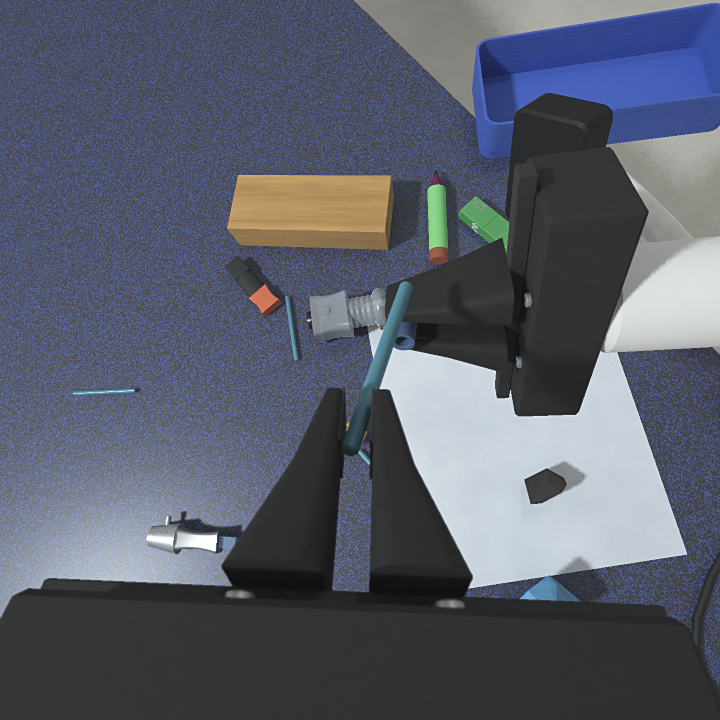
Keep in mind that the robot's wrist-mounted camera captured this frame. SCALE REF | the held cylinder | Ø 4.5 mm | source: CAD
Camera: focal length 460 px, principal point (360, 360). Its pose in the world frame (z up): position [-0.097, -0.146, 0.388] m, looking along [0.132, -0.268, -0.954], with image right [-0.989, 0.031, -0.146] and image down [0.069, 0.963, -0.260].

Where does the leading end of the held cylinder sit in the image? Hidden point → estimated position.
(406, 286)
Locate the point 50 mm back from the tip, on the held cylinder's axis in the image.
(368, 397)
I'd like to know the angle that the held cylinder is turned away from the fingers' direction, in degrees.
13°
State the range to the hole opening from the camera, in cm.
18.1 cm
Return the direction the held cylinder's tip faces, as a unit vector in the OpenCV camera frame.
[0.27, -0.70, 0.66]
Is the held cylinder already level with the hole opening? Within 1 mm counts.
yes
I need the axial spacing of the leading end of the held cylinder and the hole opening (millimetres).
0.6 mm
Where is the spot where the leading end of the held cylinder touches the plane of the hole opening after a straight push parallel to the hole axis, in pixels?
(406, 284)
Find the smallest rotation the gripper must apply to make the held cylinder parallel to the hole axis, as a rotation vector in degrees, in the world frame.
[-6, -1, 5]
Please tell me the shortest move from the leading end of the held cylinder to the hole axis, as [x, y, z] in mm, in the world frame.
[3.8, 11.7, -27.5]
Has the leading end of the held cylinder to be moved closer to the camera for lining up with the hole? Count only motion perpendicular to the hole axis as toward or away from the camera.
no
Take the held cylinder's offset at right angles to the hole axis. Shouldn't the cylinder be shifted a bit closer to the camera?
No
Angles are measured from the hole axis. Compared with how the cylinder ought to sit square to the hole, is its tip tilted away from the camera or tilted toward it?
Away from the camera
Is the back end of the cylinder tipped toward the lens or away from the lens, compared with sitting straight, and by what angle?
Toward the lens, 5°
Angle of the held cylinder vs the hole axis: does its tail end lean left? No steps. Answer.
yes
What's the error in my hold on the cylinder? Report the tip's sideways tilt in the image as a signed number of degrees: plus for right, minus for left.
6°
